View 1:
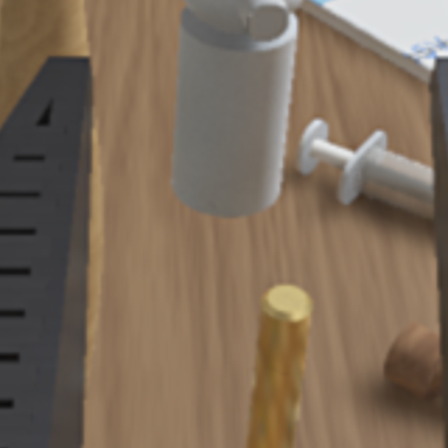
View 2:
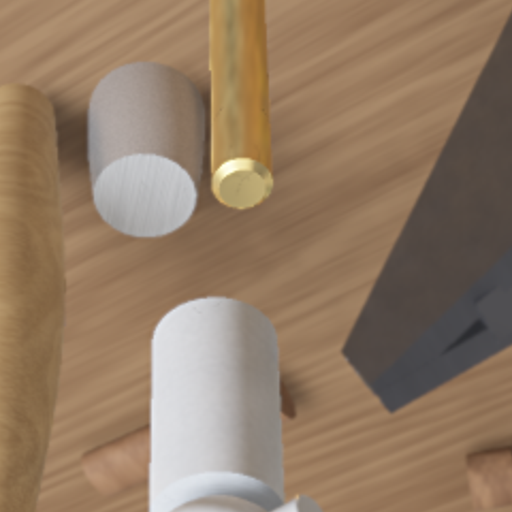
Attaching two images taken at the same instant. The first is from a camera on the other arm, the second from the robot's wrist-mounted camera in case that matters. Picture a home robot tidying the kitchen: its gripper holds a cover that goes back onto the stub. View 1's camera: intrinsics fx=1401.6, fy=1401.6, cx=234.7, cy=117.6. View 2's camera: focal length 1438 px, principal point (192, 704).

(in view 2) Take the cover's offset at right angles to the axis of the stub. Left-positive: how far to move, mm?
-3 mm

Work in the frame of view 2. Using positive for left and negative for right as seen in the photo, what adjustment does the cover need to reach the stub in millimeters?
-3 mm

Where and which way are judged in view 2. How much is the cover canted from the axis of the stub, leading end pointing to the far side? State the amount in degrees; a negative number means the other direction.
0.0

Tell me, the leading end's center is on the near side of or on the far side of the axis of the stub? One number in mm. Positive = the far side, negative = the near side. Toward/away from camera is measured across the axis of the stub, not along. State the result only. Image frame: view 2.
12

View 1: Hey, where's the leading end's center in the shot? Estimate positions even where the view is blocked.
(225, 185)

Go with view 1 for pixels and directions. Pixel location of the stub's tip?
(287, 298)

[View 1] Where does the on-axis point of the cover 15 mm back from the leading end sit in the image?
(233, 86)

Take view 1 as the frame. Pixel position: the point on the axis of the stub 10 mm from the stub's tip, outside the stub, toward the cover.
(294, 236)

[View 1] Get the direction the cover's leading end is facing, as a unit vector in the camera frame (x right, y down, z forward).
[-0.07, 0.83, 0.56]

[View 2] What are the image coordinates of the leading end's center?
(215, 342)

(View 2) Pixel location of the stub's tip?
(242, 189)

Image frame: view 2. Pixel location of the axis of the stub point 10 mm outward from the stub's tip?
(244, 254)

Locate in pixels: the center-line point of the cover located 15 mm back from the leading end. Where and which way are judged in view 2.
(216, 446)

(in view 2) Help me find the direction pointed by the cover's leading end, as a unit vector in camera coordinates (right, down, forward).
[0.00, -0.86, 0.51]

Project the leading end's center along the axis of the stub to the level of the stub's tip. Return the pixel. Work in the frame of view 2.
(214, 272)

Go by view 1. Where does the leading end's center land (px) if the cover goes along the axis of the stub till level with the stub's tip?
(220, 252)

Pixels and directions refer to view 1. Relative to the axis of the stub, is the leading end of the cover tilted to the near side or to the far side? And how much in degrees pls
0.1° to the far side

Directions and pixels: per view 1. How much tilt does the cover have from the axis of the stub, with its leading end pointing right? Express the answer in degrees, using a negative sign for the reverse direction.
0.0

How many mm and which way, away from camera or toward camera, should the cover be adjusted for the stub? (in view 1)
8 mm toward the camera.

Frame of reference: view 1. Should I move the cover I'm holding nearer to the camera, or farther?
I should move it nearer.
